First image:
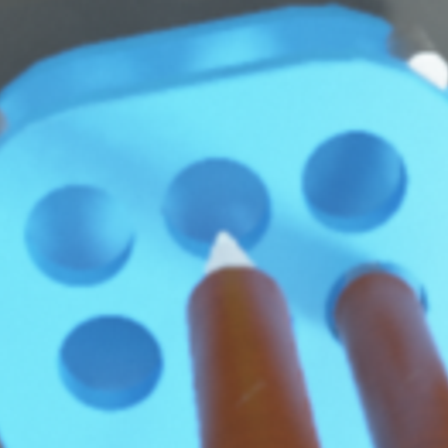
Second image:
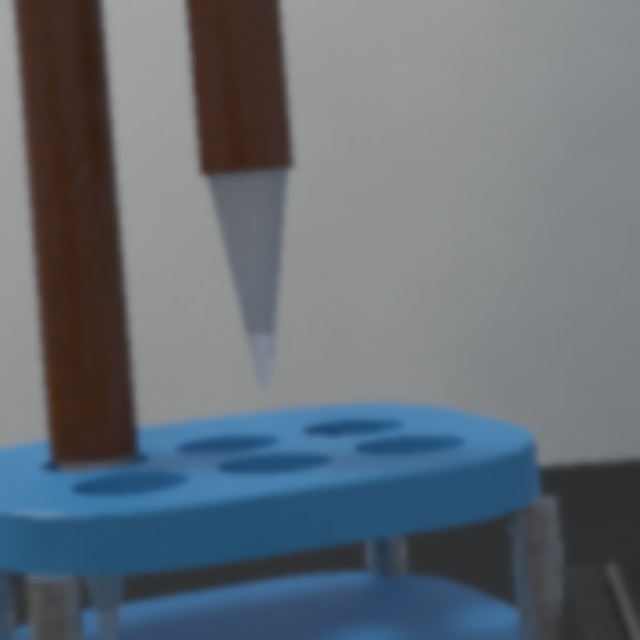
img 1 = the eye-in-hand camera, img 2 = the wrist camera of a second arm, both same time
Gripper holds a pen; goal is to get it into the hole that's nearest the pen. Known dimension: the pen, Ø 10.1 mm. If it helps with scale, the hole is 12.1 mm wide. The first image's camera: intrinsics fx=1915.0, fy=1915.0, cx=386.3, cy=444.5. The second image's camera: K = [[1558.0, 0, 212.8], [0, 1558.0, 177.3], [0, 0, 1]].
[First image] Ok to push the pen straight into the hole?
Yes. It's lined up and straight, so slide it straight in.
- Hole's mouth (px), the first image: (217, 209)
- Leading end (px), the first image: (223, 237)
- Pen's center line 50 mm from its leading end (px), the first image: (257, 430)
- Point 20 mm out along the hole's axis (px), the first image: (227, 271)
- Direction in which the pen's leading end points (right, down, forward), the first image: [-0.13, -0.42, 0.90]
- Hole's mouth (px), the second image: (274, 463)
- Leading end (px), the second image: (265, 386)
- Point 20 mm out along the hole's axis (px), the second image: (258, 272)
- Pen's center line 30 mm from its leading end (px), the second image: (241, 102)
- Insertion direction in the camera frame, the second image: [0.08, 1.00, -0.01]
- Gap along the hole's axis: 8.0 mm
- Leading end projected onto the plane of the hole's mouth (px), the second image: (271, 462)
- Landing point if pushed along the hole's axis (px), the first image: (219, 214)

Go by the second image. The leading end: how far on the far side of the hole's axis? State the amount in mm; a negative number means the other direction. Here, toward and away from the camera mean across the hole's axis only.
0.5
